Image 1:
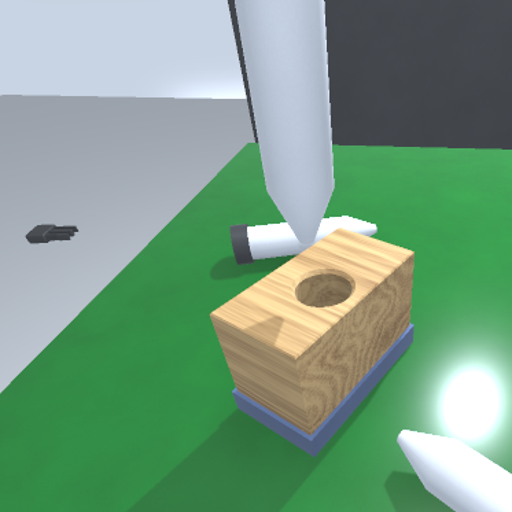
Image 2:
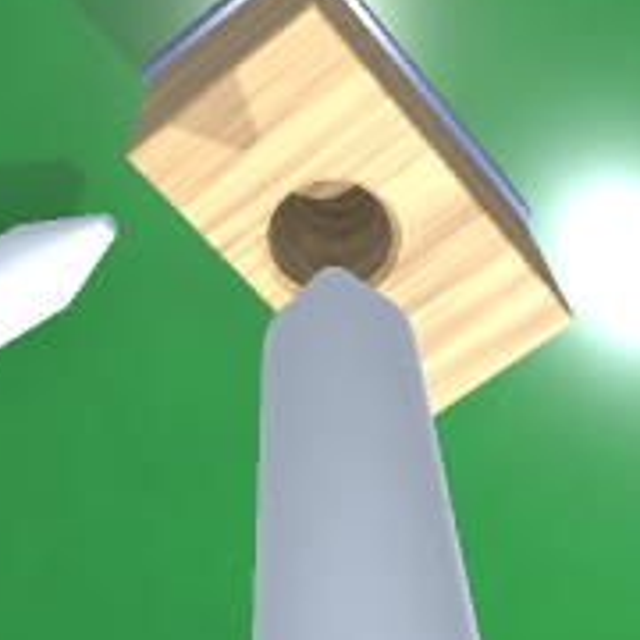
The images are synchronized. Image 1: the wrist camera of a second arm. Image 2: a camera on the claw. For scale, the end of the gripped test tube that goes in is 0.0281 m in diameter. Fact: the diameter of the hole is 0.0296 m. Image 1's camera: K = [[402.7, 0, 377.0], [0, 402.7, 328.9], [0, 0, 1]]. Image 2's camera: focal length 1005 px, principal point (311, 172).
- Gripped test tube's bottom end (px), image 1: (306, 240)
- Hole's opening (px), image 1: (323, 286)
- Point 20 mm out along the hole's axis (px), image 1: (319, 253)
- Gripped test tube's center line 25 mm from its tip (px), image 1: (300, 187)
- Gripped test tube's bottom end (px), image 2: (333, 280)
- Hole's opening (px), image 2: (330, 240)
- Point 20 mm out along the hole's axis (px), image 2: (334, 283)
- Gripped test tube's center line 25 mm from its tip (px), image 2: (339, 350)
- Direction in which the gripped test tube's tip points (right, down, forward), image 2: [-0.02, -0.41, 0.91]
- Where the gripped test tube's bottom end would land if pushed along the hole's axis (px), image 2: (327, 220)
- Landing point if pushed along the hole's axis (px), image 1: (313, 289)

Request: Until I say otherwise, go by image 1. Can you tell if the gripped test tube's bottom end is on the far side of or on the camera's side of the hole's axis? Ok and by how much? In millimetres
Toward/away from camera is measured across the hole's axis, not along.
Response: 1.4 mm to the camera's side

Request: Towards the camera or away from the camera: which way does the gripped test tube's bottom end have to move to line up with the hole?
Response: Away

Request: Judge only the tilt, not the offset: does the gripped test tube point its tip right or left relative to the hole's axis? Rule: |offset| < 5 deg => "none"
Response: none

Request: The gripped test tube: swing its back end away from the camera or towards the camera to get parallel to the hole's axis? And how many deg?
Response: 0 deg

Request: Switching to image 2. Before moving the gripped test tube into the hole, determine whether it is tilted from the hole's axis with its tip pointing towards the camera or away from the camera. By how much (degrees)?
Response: 1 deg towards

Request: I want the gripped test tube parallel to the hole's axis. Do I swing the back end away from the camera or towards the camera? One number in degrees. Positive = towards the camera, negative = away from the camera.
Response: 1
